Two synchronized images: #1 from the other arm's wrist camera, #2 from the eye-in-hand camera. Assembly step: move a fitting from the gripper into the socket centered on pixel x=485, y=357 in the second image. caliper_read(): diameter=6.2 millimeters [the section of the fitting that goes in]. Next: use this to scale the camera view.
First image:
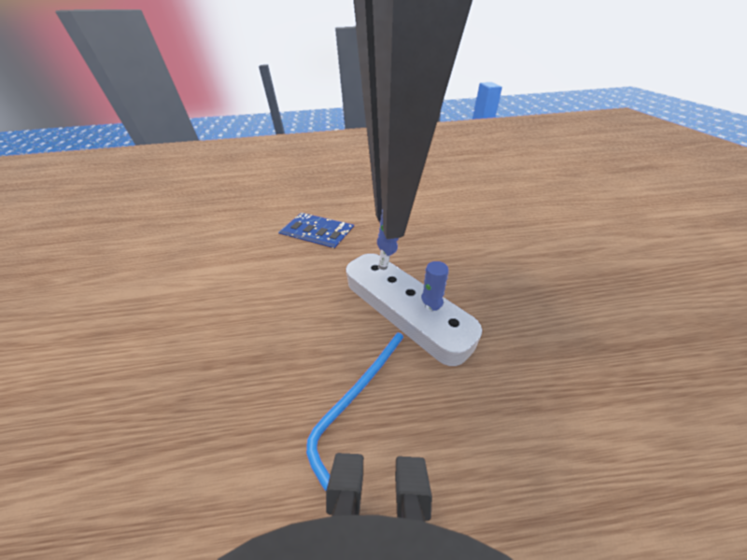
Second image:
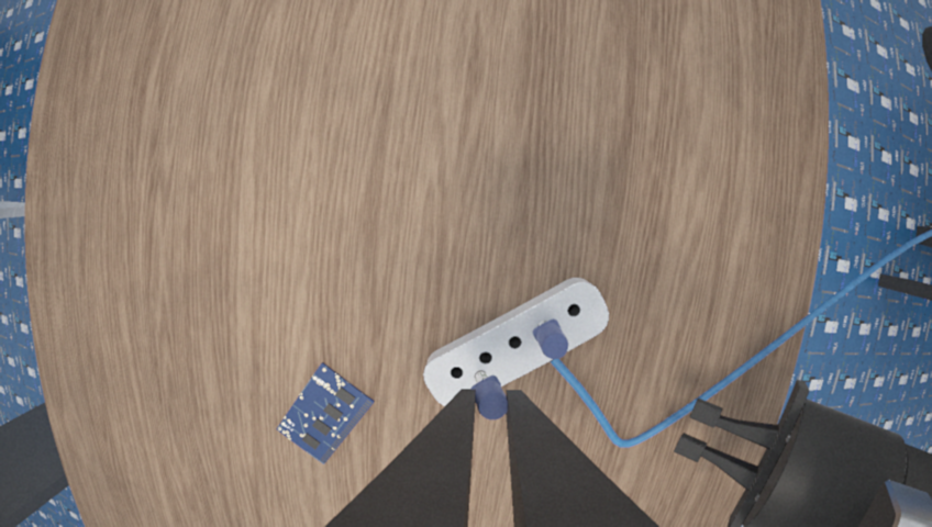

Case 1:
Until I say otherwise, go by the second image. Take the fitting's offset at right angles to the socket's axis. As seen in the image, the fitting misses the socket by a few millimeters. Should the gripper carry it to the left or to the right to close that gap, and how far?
To the right, 2.8 mm
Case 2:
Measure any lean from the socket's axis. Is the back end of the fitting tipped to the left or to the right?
right
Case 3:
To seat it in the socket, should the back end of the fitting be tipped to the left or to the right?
left
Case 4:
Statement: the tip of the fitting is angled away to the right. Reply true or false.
false
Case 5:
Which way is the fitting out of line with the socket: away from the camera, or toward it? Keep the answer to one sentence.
It is out of line away from the camera.
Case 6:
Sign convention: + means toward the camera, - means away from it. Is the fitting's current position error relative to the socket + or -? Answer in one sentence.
The error is -.
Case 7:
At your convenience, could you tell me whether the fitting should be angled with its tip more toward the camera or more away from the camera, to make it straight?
Toward
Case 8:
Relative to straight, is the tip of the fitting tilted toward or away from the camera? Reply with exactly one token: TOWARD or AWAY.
AWAY
